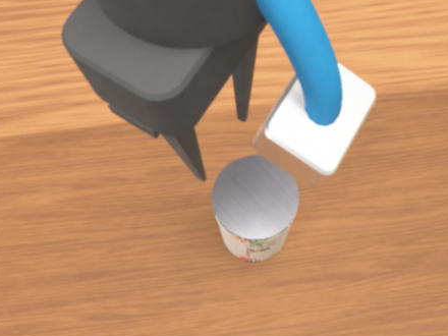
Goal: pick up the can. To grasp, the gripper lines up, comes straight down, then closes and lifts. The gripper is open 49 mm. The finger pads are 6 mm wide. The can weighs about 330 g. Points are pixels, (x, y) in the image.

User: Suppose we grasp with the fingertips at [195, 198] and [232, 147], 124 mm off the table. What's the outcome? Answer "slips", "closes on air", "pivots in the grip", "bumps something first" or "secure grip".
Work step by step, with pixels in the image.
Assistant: Way in: clear.
Between the pads: nothing. They close 2 mm short of it.
Answer: closes on air
